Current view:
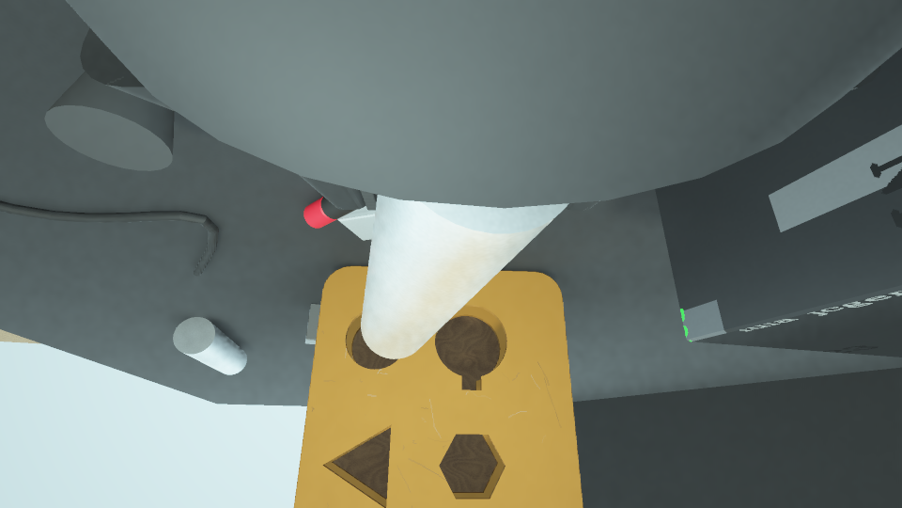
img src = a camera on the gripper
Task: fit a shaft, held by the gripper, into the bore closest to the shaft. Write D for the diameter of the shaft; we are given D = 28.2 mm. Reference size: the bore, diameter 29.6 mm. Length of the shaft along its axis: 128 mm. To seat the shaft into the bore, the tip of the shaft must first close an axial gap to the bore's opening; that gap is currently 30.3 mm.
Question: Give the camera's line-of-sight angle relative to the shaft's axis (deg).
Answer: 13
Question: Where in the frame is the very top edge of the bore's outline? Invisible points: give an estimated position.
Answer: [378, 308]
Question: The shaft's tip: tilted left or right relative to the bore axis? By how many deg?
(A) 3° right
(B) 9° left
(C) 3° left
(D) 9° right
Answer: B
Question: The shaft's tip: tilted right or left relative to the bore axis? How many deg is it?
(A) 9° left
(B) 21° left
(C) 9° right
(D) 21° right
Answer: A
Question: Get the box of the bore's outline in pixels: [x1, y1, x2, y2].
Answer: [345, 308, 407, 369]
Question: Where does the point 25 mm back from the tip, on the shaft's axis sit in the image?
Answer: [402, 310]
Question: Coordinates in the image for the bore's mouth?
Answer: [376, 337]
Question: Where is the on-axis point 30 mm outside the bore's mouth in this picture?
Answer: [369, 322]
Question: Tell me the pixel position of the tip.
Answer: [395, 324]
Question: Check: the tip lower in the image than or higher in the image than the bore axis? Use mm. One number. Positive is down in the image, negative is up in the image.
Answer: 1
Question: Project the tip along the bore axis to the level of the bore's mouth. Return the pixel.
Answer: [398, 339]
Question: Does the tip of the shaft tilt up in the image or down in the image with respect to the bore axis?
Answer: up
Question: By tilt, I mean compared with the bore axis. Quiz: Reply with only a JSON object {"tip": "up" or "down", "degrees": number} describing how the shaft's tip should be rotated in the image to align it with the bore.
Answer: {"tip": "down", "degrees": 2}
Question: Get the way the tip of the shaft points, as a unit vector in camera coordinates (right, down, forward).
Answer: [-0.22, 0.35, 0.91]
